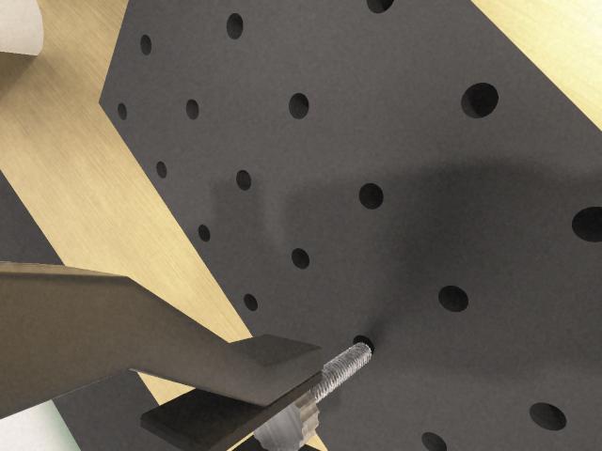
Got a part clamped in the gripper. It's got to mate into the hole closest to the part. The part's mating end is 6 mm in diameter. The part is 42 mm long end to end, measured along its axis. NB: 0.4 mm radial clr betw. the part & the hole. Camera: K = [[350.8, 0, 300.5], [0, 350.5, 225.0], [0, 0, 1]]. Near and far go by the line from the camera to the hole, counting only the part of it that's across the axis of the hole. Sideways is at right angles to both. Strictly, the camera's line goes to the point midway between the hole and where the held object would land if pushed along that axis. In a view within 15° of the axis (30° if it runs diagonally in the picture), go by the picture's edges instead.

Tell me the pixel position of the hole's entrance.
(363, 345)
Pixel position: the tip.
(362, 352)
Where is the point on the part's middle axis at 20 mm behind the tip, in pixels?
(328, 377)
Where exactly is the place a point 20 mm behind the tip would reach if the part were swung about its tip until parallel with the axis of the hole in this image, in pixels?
(327, 394)
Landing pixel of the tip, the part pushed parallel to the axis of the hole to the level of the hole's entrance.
(363, 350)
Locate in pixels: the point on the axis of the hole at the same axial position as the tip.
(362, 347)
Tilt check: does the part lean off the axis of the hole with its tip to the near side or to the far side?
Far side
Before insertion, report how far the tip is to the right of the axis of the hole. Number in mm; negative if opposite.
1.0
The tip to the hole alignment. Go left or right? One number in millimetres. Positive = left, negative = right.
1.0
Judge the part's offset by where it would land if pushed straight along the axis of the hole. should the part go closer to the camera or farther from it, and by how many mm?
closer to the camera, 1.3 mm
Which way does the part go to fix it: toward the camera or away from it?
Toward the camera, 1.3 mm.
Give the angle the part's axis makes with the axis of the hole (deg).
14 deg
